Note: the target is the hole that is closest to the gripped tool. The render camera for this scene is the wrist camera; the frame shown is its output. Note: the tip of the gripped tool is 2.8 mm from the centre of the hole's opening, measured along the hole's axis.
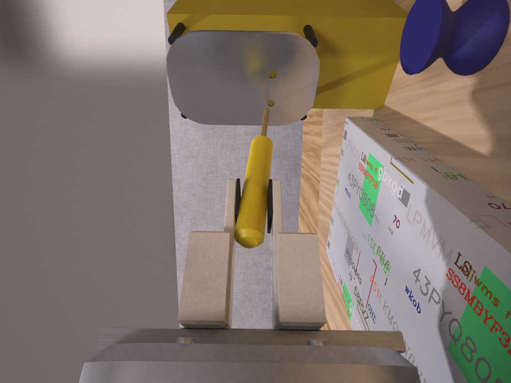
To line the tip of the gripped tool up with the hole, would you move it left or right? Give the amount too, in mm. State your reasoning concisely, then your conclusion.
Leading end at (267, 106), hole at (271, 103)
Gap along the axis ≈ 2.8 mm
Pushed straight in, it lands at (267, 104)
Its miss has a component of 3.9 px left
Scale that way ≈ 1.71 px/mm
Offset = 3.9 / 1.71 = 2.3 mm
Answer: right, 2.3 mm
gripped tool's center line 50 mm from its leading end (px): (259, 160)
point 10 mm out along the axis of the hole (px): (271, 112)
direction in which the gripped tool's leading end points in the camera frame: [0.10, -0.70, 0.71]
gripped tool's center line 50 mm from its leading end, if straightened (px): (270, 160)
